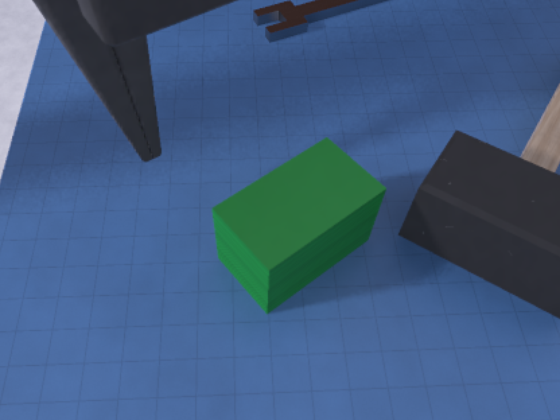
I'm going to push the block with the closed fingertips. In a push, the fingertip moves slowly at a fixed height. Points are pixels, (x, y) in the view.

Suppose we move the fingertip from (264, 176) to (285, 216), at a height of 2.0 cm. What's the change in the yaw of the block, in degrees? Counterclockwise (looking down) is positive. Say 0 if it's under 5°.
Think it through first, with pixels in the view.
In the view, it goes mostly down.
The center of mass is at (297, 225). Projected to the push's height, it's at (296, 231).
The push's line passes through the center of mass.
Pushing down, through the center of mass, slides it with almost no turn.
Answer: 0
